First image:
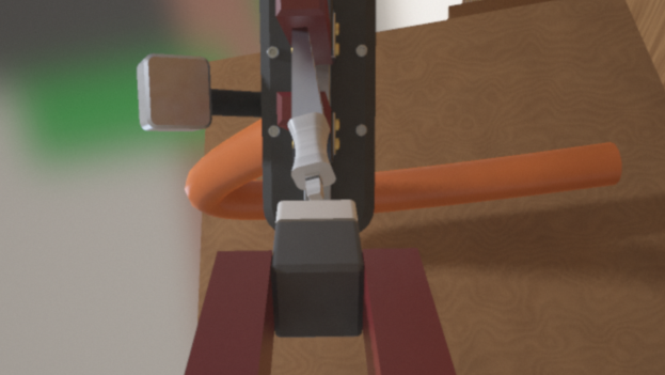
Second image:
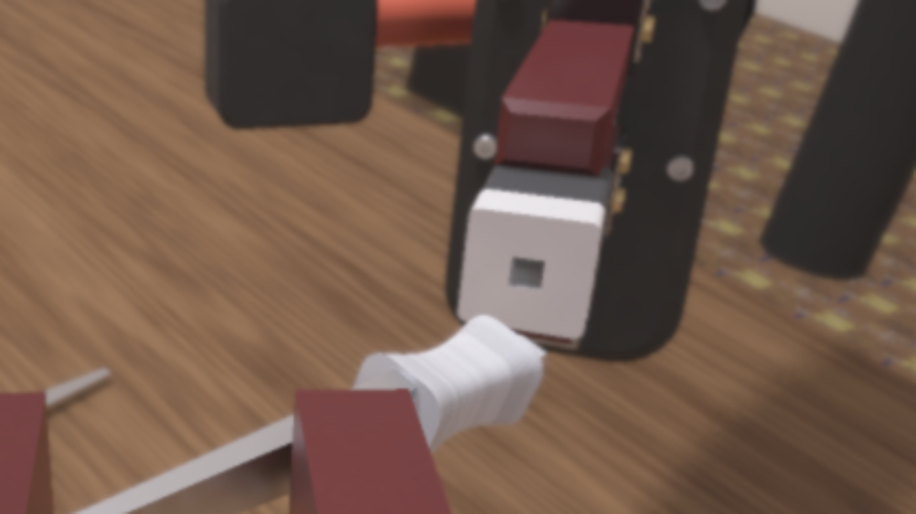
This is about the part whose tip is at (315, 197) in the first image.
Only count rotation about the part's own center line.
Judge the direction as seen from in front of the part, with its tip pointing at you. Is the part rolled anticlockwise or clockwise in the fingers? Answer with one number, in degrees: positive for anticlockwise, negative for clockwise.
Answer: 20.6

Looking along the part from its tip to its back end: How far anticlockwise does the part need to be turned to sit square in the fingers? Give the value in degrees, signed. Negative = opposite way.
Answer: -20.6

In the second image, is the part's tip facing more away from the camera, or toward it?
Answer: Away
